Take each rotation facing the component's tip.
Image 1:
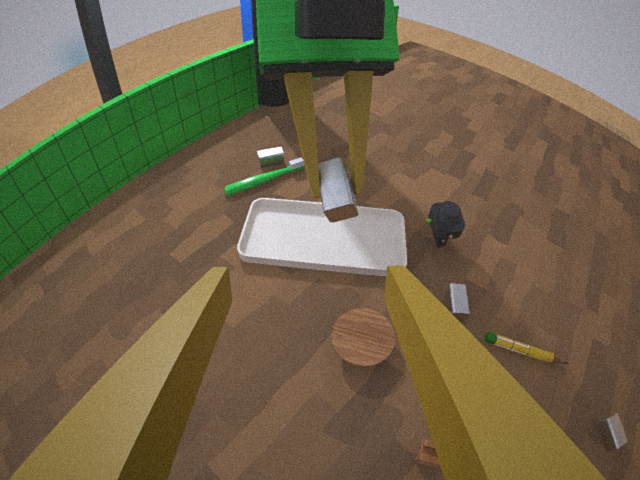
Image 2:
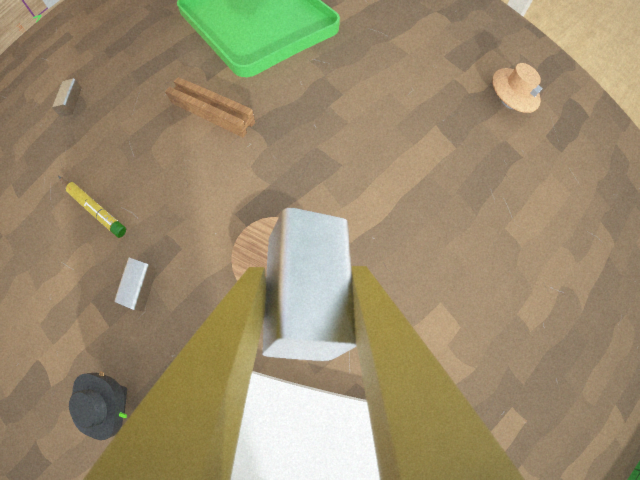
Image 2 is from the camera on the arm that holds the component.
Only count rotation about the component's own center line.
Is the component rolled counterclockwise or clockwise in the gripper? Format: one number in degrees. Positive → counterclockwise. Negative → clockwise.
21
